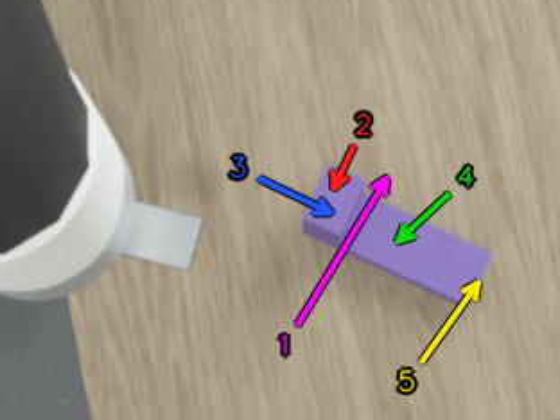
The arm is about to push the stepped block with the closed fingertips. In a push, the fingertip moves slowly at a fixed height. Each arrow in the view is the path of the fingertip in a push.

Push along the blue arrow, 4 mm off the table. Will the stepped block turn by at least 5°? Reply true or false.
false

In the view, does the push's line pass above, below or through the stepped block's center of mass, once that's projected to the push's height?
Through it

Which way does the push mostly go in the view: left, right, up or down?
right

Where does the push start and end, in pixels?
From (260, 179) to (330, 212)
